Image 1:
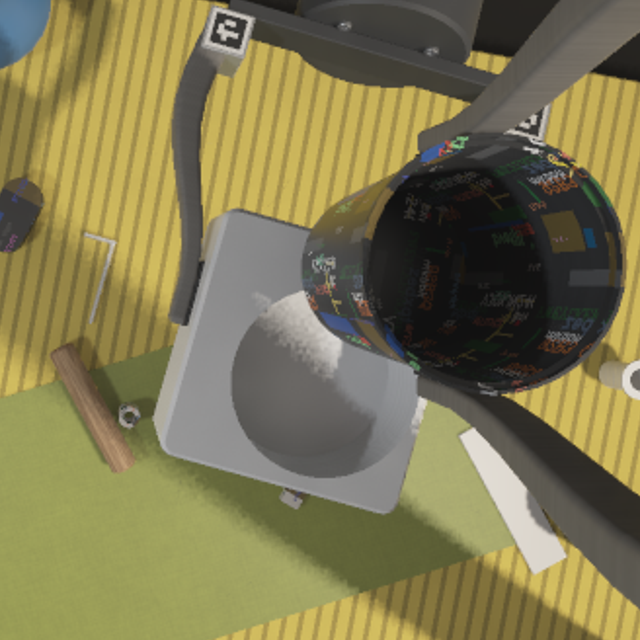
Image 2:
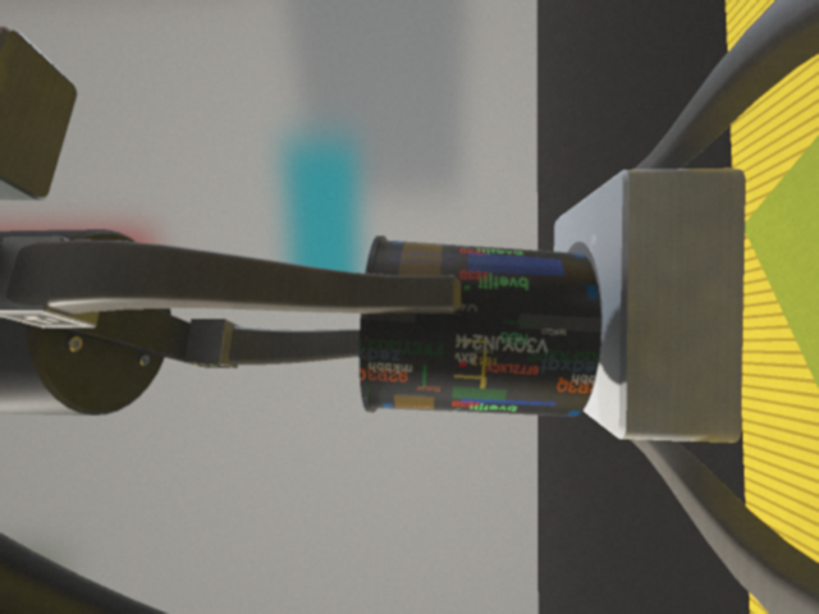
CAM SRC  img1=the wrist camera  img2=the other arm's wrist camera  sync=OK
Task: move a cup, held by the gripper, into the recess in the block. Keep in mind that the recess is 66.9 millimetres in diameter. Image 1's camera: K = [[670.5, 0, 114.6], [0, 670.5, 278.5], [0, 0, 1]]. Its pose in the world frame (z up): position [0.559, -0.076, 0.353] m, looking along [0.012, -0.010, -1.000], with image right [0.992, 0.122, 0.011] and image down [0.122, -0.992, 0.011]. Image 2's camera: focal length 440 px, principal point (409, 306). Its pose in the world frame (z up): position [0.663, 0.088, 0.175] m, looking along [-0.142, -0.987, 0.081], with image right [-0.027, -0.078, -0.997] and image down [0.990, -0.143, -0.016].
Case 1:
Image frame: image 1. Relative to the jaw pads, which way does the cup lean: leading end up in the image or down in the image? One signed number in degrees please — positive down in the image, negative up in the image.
2
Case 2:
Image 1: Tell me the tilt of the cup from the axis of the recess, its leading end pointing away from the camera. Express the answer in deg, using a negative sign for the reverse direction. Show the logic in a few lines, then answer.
If it were straight, the cup would be seen about 23° from end-on
It's seen about 21° from end-on
Its rear end leans 23 - 21 = 2° closer to the camera, so its leading end points farther from the camera
Answer: 2
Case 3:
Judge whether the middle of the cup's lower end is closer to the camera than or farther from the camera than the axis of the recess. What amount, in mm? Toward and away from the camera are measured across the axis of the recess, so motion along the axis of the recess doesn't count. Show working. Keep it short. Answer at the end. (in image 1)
Image 1: leading end at (383, 269), recess at (325, 383)
Image 2: leading end at (572, 333), recess at (574, 319)
Let g be the gap along the axis, d the offset away from image 1's camera, and s the offset downward in image 1
s ≈ -42.1 mm
In image 1 it looks -0.1 mm out along the axis: 0.35 g + 0.91 d + 0.23 s = -0.1
In image 2 it looks 0.8 mm out along the axis: 0.96 g + 0.27 s = 0.8
Solving: g = 12.7 mm, d = 5.7 mm
Answer: farther, 5.7 mm
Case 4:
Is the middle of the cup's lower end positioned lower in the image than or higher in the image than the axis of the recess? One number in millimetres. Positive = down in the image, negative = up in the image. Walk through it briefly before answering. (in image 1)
Leading end at (383, 269), recess at (325, 383)
Gap along the axis ≈ 12.9 mm
Pushed straight in, it lands at (368, 269)
Its miss has a component of 120.2 px up in the image
Scale that way ≈ 2.85 px/mm
Offset = 120.2 / 2.85 = 42.2 mm
Answer: -42.2
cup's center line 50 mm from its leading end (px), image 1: (457, 265)
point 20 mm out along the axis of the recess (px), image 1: (346, 393)
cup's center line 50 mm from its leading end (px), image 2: (424, 325)
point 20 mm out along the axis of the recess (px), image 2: (527, 319)
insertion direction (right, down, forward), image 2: [1.00, 0.01, -0.08]
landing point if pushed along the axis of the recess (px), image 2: (611, 334)
